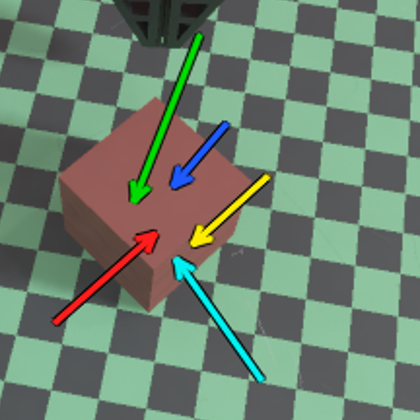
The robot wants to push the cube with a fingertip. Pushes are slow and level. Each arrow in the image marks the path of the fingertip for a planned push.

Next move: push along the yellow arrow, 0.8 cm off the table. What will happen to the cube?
It slides, and turns clockwise by about 45° (seen from above).
